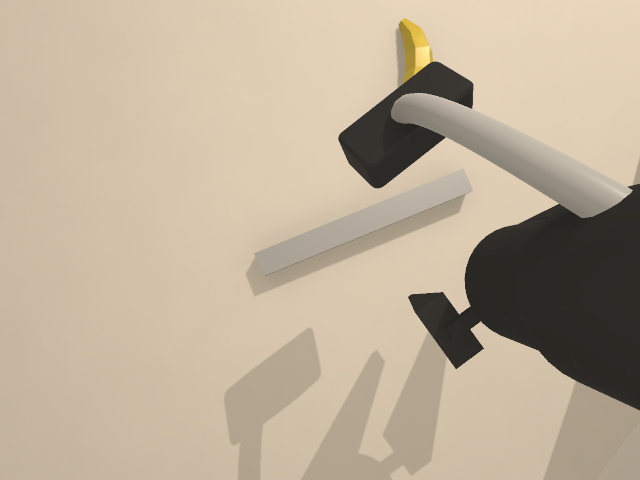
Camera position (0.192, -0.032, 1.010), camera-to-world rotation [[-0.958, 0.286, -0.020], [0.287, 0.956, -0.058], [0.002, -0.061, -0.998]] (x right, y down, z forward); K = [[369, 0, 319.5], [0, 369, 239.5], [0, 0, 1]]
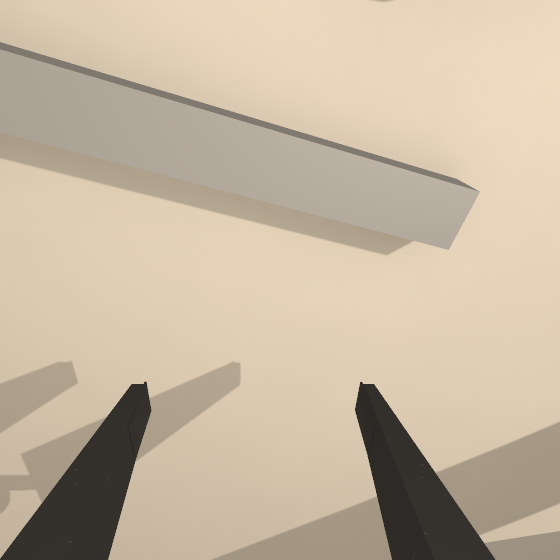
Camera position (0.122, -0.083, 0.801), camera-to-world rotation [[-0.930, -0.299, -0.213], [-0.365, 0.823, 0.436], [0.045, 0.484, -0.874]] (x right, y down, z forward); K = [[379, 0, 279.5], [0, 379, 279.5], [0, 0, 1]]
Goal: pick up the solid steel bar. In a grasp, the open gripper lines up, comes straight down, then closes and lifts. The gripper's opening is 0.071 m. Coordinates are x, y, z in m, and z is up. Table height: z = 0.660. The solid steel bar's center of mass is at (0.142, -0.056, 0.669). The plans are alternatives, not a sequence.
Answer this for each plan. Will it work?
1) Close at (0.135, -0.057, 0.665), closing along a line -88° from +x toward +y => Yes
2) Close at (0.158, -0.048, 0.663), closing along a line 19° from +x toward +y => No
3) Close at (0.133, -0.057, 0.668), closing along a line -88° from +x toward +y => Yes
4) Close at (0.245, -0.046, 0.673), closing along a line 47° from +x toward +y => No
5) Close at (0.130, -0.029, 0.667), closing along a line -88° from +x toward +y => No
